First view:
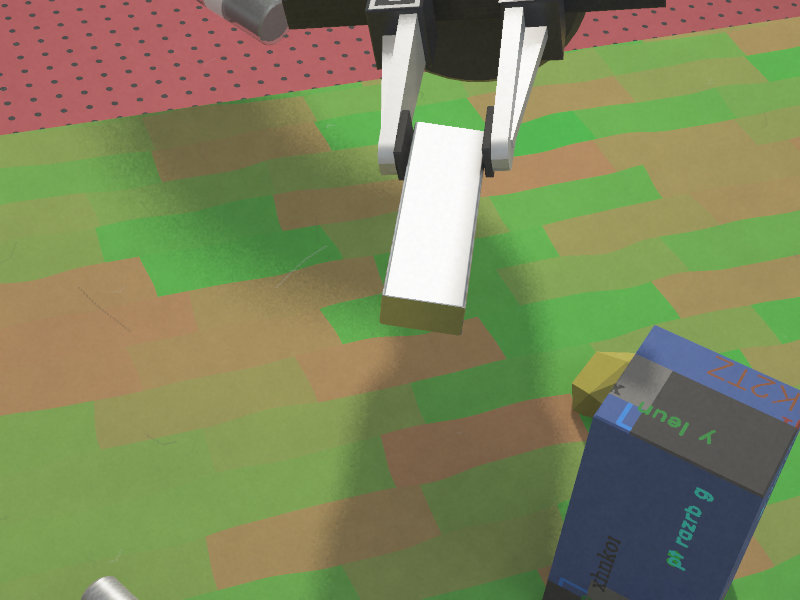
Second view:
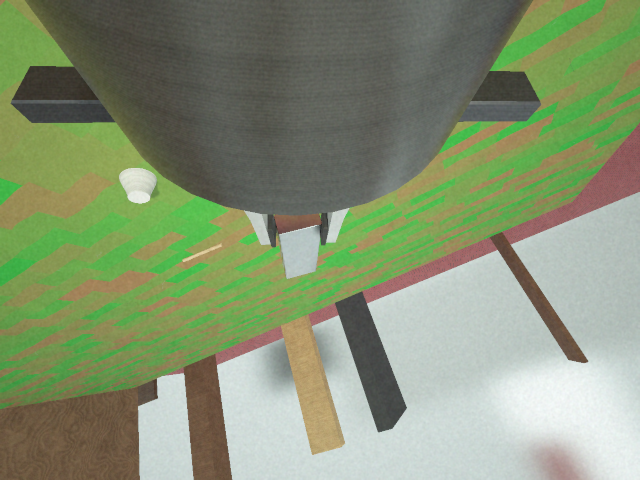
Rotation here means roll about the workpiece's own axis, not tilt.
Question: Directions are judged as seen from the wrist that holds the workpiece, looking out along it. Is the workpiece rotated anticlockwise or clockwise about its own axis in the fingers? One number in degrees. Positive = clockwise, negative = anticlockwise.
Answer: -14

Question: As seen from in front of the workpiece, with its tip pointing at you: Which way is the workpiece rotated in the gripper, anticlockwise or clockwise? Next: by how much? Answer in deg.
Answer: clockwise, 14°
